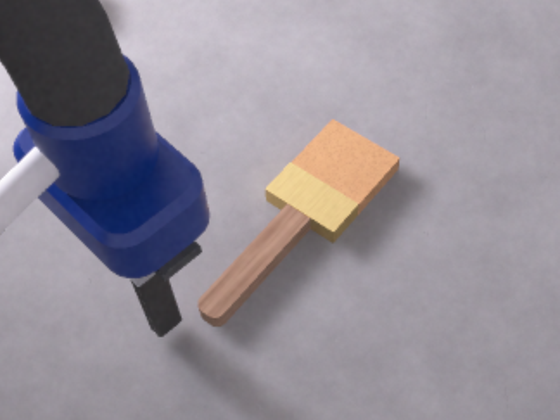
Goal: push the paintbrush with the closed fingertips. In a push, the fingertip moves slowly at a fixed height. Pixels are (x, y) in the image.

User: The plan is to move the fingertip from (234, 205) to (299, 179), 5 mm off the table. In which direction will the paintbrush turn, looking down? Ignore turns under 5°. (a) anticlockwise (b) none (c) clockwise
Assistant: c
